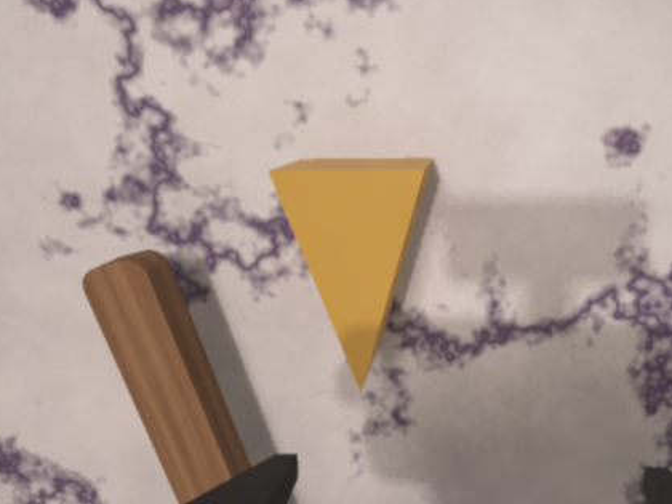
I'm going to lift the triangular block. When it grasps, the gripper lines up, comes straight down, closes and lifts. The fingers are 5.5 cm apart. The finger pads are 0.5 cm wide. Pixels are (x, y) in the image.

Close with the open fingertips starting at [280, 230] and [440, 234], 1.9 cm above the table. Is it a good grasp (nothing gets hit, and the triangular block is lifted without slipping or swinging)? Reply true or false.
true
